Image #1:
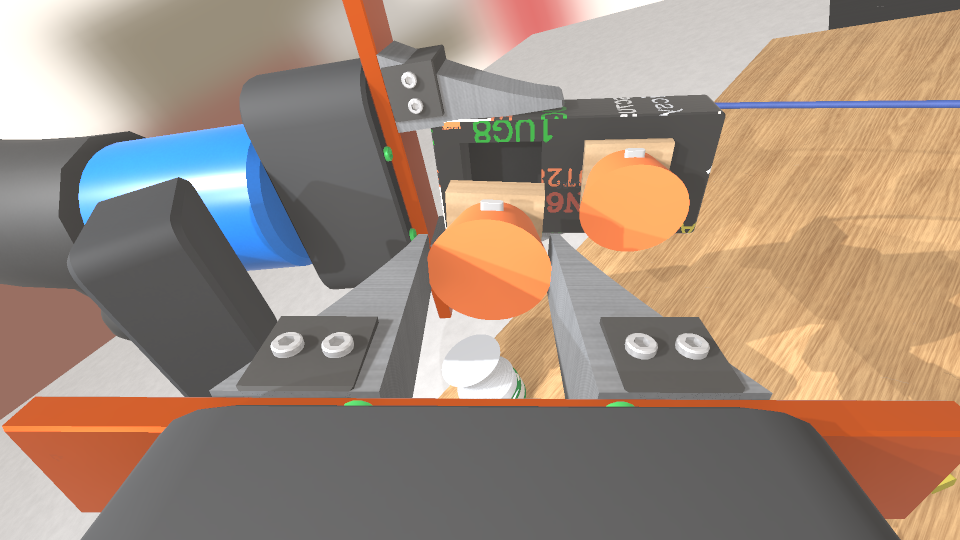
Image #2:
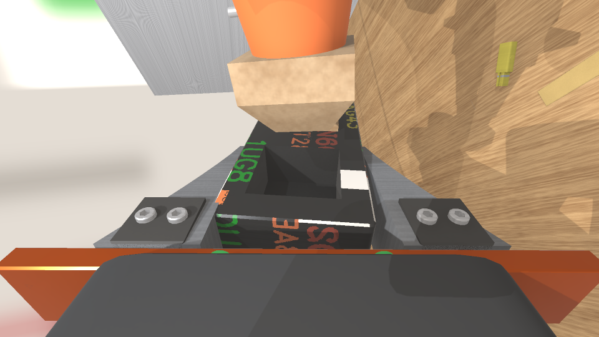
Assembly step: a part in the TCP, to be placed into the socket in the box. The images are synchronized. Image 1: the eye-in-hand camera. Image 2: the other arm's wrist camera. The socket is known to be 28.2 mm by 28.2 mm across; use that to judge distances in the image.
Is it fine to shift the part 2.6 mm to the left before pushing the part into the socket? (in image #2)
No. Tilt the part's back end 6° to the right and 2° toward the viewer, pivoting on its leading end. Turn it 3° anticlockwise, as seen from its back end. Then make that move, and guide it straight in.
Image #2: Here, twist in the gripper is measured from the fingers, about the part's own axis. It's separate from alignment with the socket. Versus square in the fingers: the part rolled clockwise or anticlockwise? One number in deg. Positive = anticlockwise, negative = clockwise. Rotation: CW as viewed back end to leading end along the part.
0
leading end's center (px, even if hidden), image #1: (498, 210)
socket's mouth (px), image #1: (501, 180)
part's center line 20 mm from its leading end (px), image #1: (494, 238)
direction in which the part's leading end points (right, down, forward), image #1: [0.10, -0.53, 0.84]
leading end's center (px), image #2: (305, 120)
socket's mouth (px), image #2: (297, 168)
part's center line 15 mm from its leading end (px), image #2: (300, 67)
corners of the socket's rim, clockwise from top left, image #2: (264, 145), (339, 148), (341, 199), (244, 193)
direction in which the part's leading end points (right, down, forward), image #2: [0.10, 0.83, 0.54]
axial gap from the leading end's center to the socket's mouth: 17.2 mm
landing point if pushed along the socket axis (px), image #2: (305, 168)
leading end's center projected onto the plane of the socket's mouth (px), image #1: (502, 186)
